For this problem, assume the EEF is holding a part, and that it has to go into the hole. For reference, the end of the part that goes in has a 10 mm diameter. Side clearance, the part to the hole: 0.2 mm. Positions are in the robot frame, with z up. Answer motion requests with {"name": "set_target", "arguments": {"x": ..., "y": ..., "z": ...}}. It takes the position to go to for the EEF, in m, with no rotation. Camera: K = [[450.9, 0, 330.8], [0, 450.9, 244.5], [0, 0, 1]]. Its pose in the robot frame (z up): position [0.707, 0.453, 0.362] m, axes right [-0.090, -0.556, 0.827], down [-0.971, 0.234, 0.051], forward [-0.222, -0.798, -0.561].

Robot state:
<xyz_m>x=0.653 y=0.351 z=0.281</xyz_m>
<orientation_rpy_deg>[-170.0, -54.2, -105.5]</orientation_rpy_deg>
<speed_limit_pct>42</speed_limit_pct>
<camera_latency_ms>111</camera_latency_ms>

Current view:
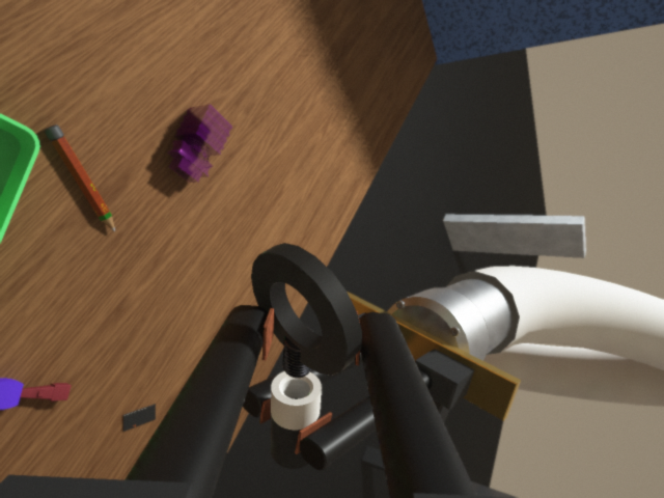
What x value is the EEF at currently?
0.653
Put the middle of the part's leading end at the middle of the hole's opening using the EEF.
{"name": "set_target", "arguments": {"x": 0.636, "y": 0.340, "z": 0.269}}
